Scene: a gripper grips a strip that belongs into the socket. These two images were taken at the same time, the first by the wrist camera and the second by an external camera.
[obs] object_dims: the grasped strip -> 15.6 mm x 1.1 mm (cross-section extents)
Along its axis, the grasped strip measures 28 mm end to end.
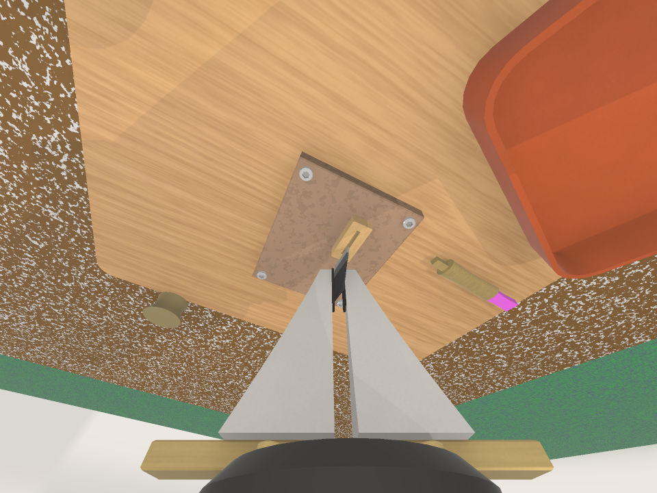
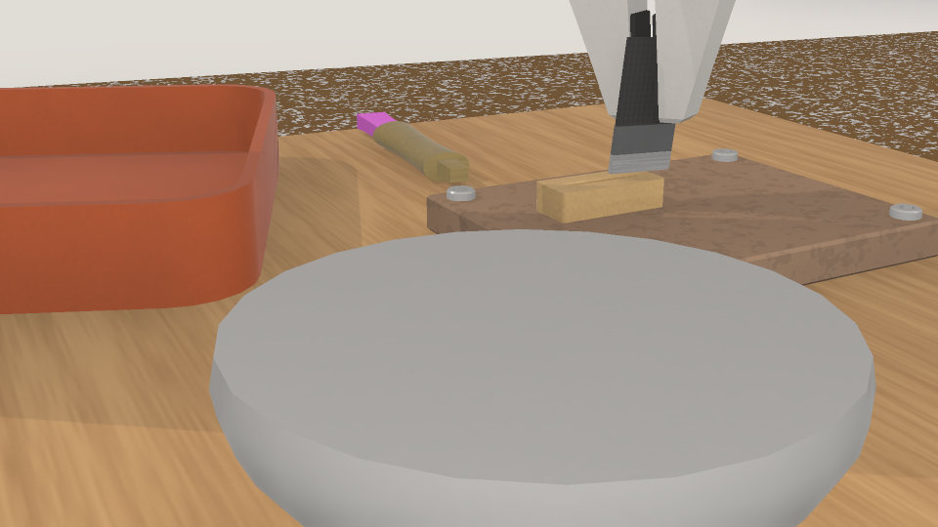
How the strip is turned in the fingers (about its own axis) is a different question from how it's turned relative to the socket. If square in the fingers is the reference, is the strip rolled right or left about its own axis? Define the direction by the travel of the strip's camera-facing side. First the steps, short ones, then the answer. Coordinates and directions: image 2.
Across its leading end, its midline runs from x=609, y=173 to x=667, y=168
Square in the fingers, that would run from x=620, y=177 to x=655, y=164
So it's rolled about 23° left
Answer: left
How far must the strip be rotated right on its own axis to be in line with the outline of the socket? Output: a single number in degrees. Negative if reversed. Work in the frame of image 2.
-3
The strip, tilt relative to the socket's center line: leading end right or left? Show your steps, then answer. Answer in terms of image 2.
Leading end at x=638, y=170
20 mm back along its center line: x=652, y=76
If it were straight, that would be at x=643, y=76
The difference has a component of 8.7 px right
At about 4.94 px/mm, that's 8.7 / 4.94 = 1.8 mm
Its back end leans asin(1.8 / 20) = 5° that way, so its leading end points left
Answer: left
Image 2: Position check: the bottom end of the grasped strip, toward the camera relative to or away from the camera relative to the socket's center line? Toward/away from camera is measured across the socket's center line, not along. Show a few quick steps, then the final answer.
Image 2: leading end at x=638, y=170, socket at x=601, y=179
Image 1: leading end at x=342, y=256, socket at x=350, y=243
Let g be the gap along the axis, d the offset away from image 2's camera, and s the offset to the right in image 2
s ≈ 7.7 mm
In image 2 it looks 2.1 mm out along the axis: 0.97 g + 0.25 d = 2.1
In image 1 it looks 7.1 mm out along the axis: 0.61 g + 0.72 d + 0.32 s = 7.1
Solving: g = 0.6 mm, d = 5.9 mm
Answer: away
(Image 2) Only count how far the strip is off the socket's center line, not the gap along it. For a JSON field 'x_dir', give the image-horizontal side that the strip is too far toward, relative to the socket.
right
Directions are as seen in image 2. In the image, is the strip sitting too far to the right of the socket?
Yes
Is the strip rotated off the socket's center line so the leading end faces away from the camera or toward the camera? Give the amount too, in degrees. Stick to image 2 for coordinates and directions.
0°
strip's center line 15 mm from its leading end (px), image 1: x=339, y=277
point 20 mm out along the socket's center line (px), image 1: x=351, y=270
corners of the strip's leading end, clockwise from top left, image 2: x=607, y=172, x=665, y=167, x=668, y=169, x=611, y=174
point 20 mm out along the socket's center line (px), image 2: x=605, y=83
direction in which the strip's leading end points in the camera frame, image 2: [-0.09, 0.93, 0.35]
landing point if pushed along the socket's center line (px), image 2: x=638, y=174
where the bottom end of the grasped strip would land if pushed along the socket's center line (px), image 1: x=342, y=256
